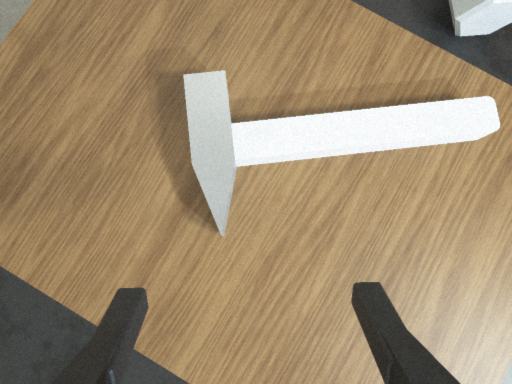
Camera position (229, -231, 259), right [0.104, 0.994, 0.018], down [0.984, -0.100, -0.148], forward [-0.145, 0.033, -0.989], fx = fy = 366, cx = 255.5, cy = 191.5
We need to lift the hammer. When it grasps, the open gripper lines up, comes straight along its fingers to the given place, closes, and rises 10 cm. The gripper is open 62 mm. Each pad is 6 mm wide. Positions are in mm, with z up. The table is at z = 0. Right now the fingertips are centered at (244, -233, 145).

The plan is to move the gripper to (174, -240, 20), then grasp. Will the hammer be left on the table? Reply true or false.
false

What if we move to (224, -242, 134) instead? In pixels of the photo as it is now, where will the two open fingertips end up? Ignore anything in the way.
(125, 235) and (308, 231)

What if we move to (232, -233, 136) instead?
(152, 256) and (339, 252)
